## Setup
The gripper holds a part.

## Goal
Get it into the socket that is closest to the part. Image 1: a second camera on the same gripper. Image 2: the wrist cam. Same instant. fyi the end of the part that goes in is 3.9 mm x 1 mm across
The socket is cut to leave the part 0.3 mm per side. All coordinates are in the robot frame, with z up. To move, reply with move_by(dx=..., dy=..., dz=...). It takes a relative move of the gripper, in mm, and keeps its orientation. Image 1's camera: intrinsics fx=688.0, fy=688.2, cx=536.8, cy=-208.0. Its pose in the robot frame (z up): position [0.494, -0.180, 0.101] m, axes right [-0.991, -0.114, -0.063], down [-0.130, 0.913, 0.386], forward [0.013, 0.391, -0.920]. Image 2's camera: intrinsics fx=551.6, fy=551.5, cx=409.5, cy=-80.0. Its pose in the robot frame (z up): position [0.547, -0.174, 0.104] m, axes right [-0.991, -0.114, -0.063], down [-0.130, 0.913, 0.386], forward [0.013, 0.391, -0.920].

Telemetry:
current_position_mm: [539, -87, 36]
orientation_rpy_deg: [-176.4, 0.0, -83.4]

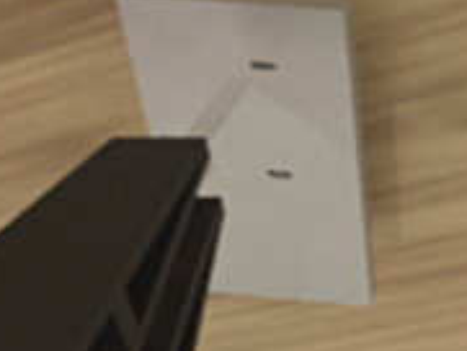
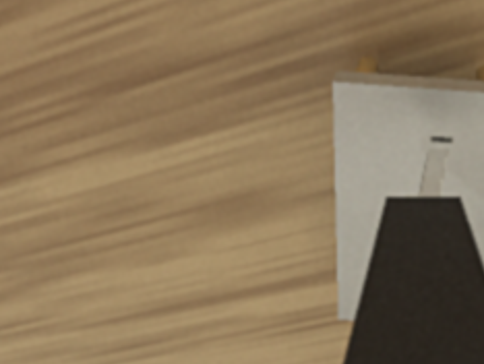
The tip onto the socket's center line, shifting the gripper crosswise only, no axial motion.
move_by(dx=-1, dy=2, dz=0)
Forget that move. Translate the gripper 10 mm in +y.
move_by(dx=0, dy=10, dz=0)
